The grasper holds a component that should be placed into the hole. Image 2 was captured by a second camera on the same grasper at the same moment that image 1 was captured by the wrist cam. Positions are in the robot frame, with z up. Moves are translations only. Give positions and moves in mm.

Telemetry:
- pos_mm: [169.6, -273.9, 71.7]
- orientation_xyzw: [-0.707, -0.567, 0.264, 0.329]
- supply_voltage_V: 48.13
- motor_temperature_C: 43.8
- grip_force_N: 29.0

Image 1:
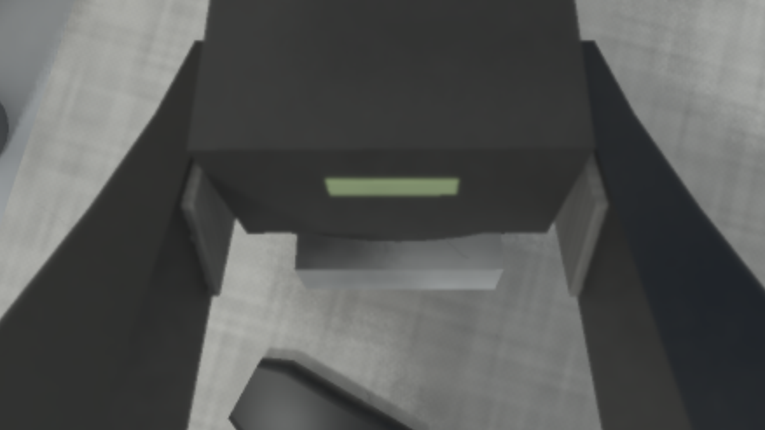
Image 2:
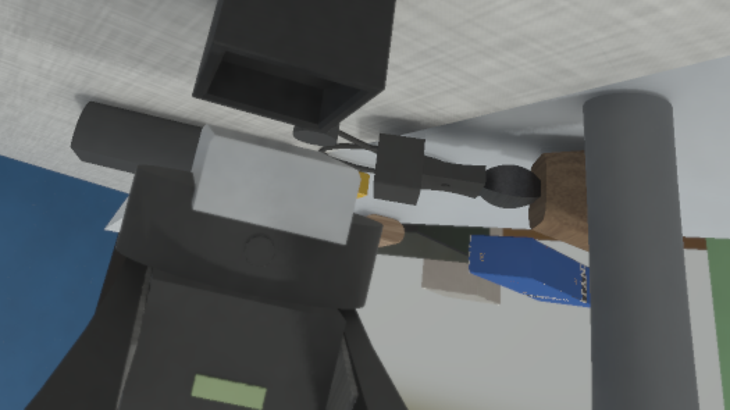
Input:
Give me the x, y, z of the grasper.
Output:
[169.6, -273.9, 71.7]
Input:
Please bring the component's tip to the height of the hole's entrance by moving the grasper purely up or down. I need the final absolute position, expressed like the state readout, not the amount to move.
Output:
[169.6, -273.9, 58.1]
